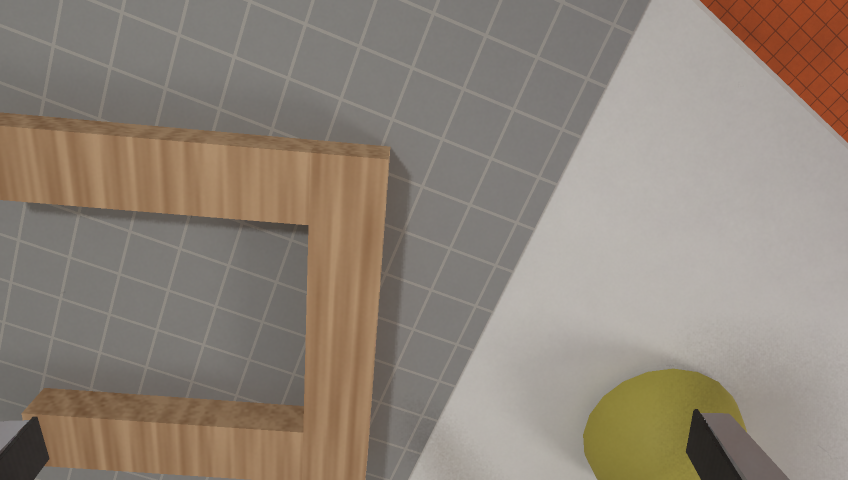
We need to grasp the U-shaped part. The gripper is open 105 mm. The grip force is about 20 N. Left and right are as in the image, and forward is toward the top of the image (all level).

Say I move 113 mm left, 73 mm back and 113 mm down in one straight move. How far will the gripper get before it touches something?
All the way

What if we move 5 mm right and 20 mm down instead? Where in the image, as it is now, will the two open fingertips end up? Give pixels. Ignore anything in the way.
(125, 366) and (673, 360)
